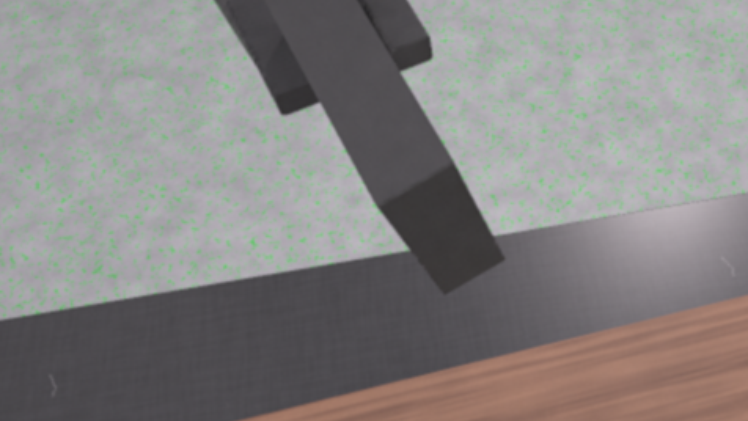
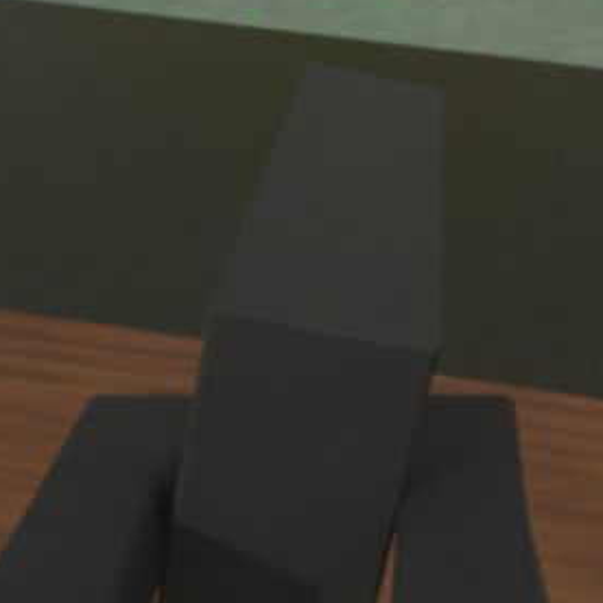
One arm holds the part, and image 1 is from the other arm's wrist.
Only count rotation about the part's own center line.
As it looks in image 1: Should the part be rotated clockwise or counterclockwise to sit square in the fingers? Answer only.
Clockwise

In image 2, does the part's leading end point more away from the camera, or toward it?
Away

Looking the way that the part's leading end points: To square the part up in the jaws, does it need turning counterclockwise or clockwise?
Counterclockwise
